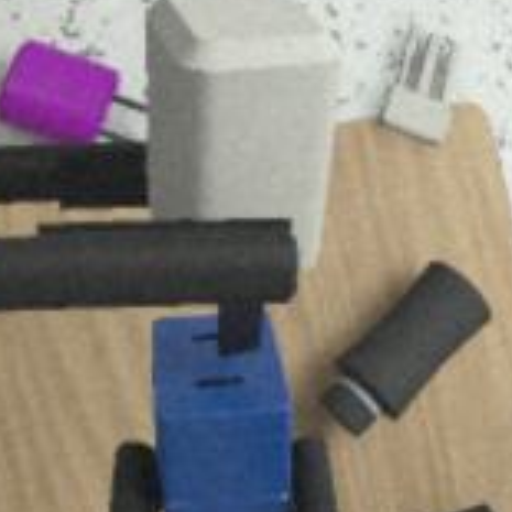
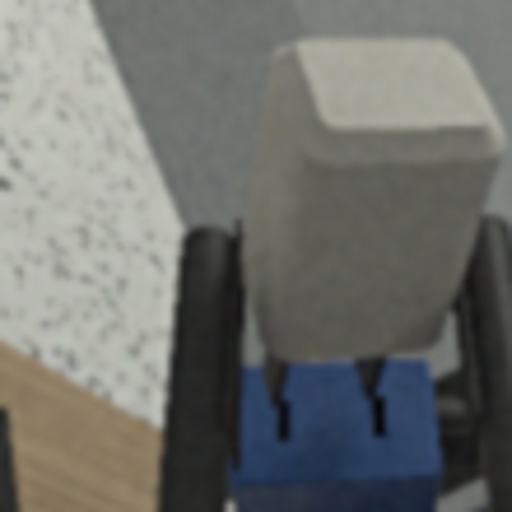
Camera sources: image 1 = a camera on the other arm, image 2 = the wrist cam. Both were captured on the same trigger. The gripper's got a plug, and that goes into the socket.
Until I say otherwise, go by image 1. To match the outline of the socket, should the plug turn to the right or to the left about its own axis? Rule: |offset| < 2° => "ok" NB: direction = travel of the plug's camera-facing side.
Left
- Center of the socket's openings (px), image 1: (216, 358)
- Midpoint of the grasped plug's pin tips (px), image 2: (318, 386)
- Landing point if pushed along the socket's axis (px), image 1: (226, 352)
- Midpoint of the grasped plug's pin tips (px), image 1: (225, 324)
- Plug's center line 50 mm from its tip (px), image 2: (390, 85)
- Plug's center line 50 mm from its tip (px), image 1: (241, 13)
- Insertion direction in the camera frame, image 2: [0.01, 0.74, 0.67]

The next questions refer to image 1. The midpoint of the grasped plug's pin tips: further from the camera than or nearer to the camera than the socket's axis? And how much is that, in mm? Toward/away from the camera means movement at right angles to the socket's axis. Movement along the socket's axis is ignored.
Further, 2 mm

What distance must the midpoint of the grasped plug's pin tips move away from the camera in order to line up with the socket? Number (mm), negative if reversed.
-2

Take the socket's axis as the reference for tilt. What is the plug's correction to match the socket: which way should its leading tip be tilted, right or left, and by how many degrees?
Right, 3 degrees

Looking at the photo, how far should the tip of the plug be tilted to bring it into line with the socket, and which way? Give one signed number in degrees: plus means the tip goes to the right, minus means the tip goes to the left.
3°

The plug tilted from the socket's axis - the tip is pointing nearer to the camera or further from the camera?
Further

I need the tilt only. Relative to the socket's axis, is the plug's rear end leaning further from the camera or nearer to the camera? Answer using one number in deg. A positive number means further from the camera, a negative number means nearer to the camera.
-11
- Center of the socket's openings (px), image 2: (331, 418)
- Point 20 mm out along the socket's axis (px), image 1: (212, 241)
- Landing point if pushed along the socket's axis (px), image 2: (319, 409)
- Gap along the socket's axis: 5 mm
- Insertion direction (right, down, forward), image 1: [0.03, 0.82, 0.57]

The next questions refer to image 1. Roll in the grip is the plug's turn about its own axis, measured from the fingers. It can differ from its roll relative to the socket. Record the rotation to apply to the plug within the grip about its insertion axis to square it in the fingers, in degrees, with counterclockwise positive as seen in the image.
-12°

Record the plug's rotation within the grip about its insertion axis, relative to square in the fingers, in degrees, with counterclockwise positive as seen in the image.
+12°
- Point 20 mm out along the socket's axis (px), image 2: (325, 325)

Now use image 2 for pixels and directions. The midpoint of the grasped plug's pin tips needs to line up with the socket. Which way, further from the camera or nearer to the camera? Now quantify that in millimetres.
Nearer, 2 mm

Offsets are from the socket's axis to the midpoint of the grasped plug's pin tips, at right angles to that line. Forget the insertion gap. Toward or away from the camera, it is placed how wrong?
Too far away from the camera

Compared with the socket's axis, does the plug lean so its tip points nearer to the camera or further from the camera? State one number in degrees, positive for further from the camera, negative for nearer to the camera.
-2

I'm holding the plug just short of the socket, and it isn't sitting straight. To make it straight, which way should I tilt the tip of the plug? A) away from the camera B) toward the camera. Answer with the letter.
A
